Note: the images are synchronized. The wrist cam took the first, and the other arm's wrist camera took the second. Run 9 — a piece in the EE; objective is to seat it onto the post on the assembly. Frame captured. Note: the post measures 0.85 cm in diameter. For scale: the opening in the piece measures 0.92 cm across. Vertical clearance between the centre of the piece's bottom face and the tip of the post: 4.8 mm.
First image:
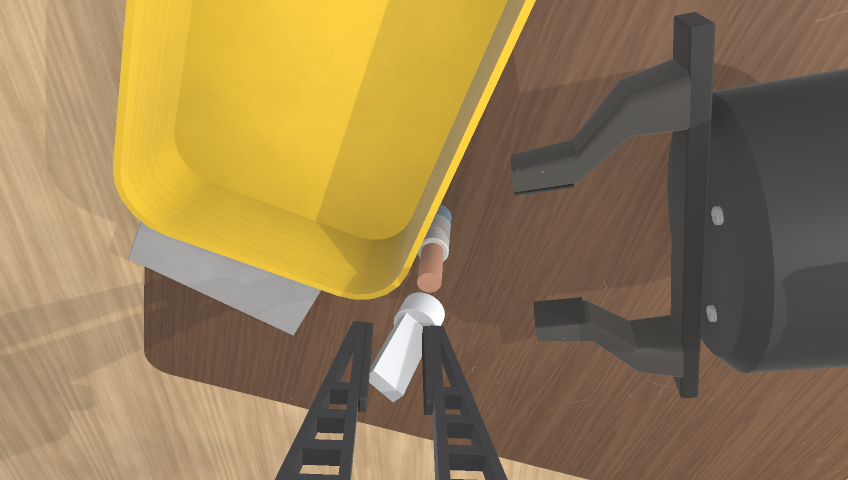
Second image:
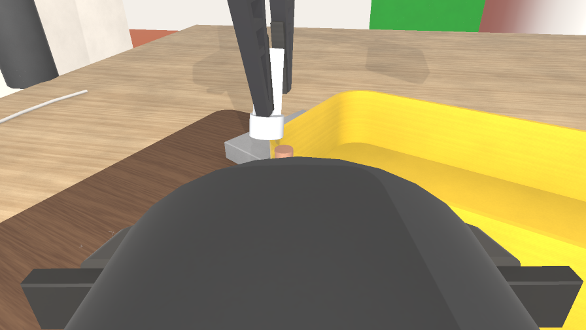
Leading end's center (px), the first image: [424, 310]
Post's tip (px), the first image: [429, 282]
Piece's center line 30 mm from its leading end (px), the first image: [393, 368]
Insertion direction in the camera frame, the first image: [0.07, -0.52, 0.85]
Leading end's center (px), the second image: [266, 136]
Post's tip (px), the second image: [283, 149]
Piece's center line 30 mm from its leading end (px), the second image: [268, 67]
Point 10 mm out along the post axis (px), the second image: [283, 128]
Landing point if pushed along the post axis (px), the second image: [266, 145]
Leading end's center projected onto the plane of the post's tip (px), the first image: [425, 301]
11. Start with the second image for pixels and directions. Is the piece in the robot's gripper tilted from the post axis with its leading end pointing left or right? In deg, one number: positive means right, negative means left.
-5
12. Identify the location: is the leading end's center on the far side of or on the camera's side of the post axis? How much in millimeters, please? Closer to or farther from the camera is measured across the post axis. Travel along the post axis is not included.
Far side, 4 mm
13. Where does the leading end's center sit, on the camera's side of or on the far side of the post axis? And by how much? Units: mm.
Far side, 4 mm
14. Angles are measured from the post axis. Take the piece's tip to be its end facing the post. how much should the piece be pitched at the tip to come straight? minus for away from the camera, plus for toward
-13°
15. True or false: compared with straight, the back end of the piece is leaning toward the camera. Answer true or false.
false
